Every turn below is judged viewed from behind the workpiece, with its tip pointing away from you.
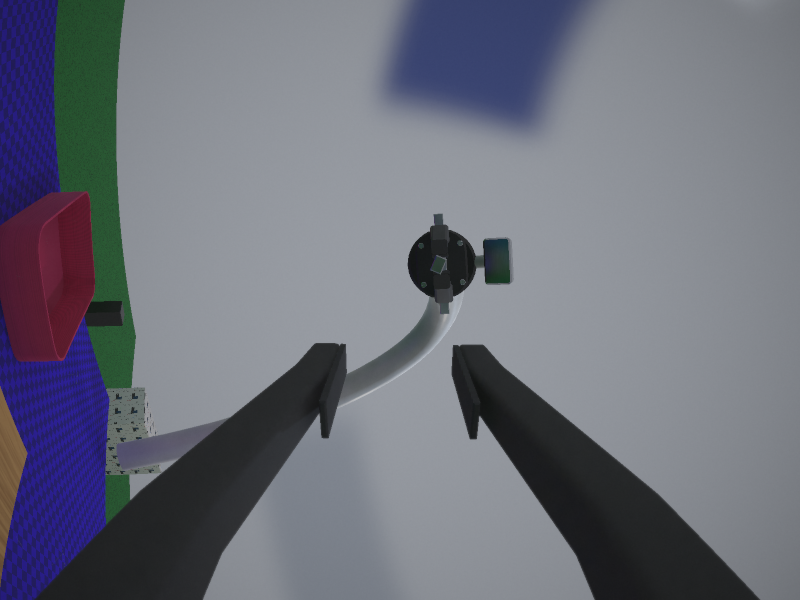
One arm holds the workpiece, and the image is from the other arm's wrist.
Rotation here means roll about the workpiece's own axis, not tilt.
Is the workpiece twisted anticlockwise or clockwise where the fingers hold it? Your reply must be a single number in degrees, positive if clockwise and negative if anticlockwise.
-27
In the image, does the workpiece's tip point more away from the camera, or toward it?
toward
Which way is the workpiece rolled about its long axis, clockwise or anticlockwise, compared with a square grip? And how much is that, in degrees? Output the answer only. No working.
27° anticlockwise
